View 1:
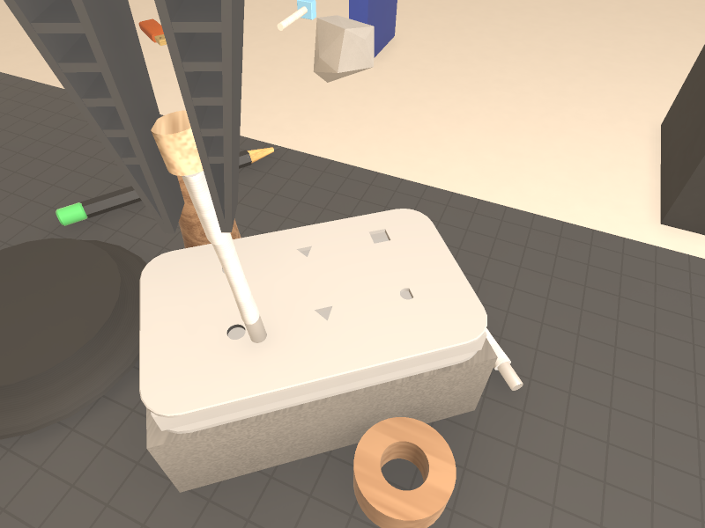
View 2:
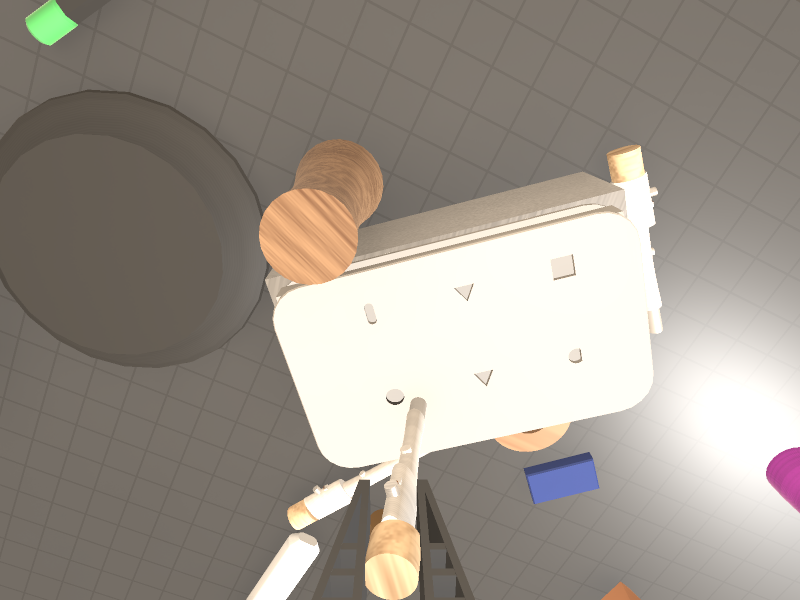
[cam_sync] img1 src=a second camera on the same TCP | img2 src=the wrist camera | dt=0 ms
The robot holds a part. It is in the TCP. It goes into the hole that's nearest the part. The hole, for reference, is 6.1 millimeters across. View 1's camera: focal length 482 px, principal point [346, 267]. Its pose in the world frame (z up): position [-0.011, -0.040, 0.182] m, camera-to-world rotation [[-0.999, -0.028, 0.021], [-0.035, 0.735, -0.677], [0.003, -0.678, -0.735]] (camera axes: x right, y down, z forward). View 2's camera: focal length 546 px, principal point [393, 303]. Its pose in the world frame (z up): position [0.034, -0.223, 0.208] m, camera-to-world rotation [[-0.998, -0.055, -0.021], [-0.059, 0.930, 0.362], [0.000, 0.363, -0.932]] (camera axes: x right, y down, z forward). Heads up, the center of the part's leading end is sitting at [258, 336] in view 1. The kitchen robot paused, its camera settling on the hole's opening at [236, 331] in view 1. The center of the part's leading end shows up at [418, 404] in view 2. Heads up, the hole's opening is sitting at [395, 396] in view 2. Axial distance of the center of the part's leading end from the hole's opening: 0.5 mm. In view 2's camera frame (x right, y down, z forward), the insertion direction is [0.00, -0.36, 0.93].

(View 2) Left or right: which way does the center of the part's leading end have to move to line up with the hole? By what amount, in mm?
8 mm left

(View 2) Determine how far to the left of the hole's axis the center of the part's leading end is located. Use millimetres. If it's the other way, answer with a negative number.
-8

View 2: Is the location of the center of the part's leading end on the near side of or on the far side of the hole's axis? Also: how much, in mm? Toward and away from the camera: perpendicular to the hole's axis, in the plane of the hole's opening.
3 mm to the far side

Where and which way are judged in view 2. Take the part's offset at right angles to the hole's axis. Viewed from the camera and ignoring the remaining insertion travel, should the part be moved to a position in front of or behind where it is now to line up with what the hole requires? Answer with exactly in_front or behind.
in_front

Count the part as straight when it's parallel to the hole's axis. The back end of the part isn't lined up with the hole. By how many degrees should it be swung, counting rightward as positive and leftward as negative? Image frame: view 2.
+7°

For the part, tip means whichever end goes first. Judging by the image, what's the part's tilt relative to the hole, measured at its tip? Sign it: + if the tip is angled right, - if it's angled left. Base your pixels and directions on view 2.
7°

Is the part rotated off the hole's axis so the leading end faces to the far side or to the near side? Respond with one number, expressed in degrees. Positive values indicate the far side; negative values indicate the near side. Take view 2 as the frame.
5

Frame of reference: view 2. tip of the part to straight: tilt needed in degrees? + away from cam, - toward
-5°
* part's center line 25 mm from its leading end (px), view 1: [237, 282]
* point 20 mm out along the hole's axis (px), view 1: [225, 292]
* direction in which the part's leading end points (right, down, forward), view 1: [0.12, 0.73, 0.68]
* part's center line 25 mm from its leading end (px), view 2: [411, 444]
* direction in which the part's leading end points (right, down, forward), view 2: [0.12, -0.29, 0.95]
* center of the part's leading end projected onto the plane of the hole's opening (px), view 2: [418, 403]
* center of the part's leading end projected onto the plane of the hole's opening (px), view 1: [259, 337]
